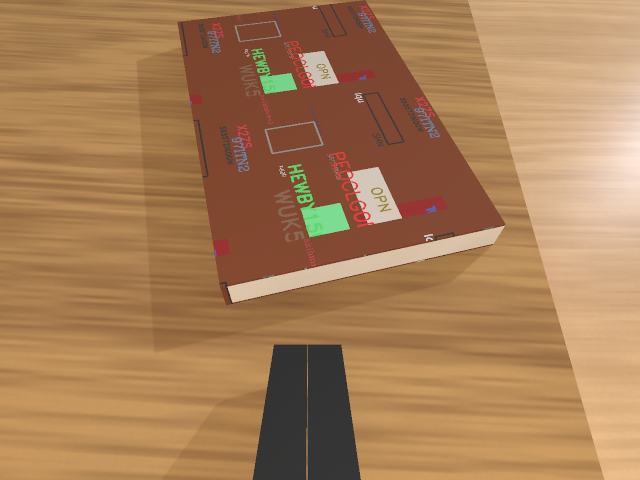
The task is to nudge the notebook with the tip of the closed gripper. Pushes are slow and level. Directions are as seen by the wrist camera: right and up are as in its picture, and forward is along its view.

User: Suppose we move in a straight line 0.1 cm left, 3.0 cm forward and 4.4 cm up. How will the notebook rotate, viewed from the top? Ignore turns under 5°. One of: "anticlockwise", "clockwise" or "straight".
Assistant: straight

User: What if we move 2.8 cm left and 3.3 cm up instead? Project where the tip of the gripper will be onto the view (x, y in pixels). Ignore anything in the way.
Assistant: (208, 244)

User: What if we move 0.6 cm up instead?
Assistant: (307, 341)
